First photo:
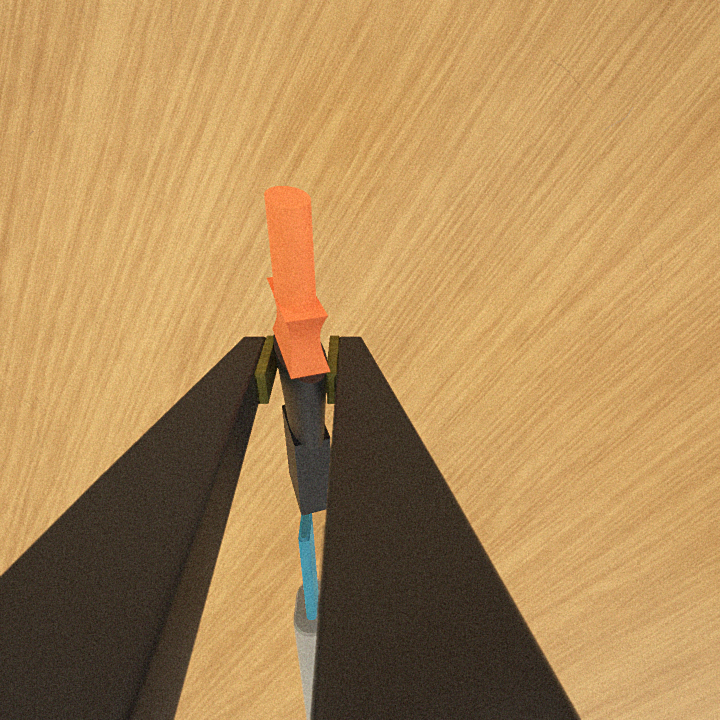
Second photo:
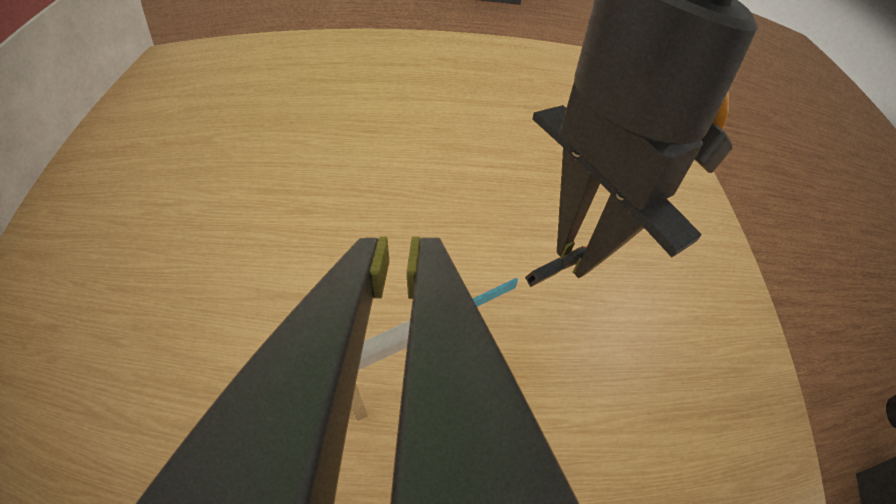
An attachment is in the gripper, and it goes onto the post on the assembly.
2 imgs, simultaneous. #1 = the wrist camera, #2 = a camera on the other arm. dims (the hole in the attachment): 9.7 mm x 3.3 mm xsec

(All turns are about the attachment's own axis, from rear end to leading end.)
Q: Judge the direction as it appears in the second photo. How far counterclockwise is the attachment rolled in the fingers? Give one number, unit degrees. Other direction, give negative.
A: -18.5

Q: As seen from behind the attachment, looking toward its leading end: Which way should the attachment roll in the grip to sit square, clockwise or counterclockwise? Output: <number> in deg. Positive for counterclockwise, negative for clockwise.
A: -18.5

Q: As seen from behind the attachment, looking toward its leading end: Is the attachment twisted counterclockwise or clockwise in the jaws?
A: Counterclockwise

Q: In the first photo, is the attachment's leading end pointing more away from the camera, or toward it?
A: Away
